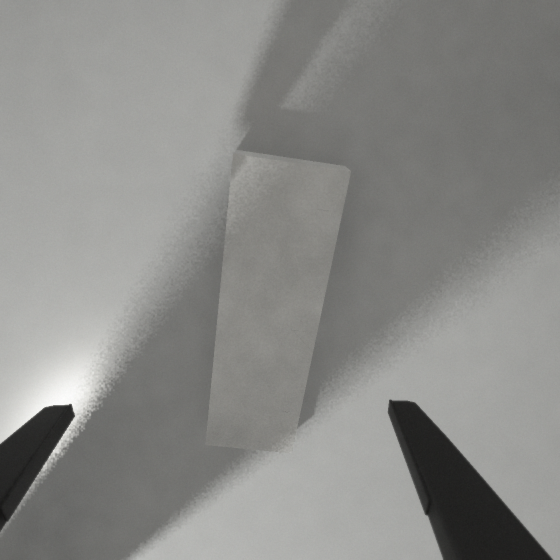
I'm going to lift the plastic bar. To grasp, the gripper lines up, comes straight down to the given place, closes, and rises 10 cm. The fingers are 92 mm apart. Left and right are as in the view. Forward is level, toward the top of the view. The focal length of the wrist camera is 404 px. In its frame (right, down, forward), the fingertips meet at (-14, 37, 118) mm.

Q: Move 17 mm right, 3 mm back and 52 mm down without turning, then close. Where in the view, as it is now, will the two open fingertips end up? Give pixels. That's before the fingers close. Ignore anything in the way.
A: (174, 326) and (396, 324)

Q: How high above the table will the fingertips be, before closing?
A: 10 mm

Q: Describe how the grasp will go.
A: It's held firmly, and lifts cleanly.

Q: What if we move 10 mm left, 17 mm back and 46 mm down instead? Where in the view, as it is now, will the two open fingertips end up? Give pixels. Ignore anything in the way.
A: (108, 365) and (330, 362)

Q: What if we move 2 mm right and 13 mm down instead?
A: (99, 381) and (385, 378)

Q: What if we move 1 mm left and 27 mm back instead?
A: (86, 477) and (374, 473)

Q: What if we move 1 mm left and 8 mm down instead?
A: (82, 392) and (378, 388)
